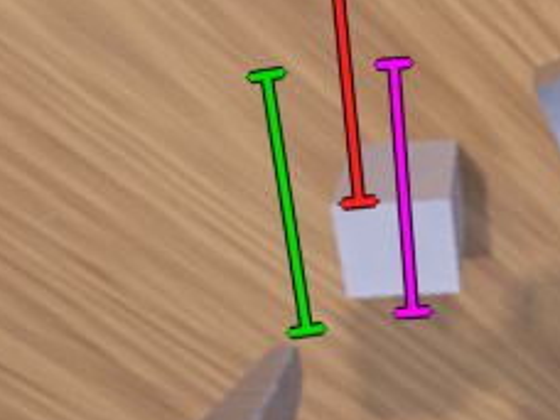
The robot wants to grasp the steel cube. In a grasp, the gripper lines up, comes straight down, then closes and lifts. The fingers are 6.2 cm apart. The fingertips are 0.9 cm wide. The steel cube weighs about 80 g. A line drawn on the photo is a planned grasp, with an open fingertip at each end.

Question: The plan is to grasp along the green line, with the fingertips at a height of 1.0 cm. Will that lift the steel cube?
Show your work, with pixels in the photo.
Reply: Open fingertips: (306, 330) and (266, 75)
Way in: clear.
Between the pads: nothing. They close 0.7 cm to the side of it.
Answer: No.
